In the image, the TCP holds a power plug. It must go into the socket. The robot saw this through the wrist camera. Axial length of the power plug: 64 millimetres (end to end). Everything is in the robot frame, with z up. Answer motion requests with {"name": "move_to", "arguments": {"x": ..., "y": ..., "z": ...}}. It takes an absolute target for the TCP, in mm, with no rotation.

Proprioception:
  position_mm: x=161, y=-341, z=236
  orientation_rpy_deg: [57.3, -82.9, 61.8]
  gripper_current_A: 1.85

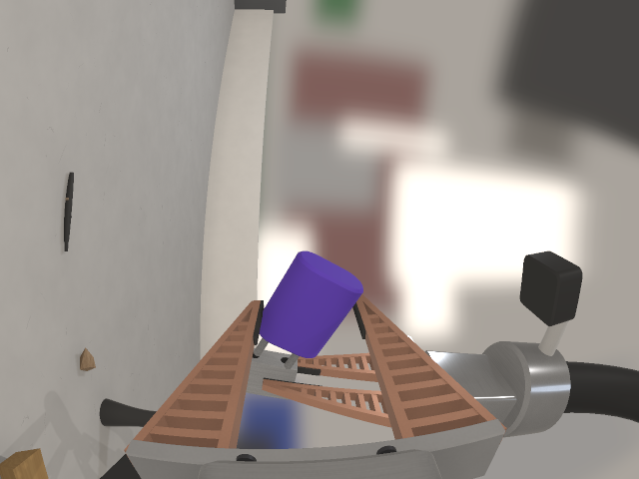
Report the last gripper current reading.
1.85 A
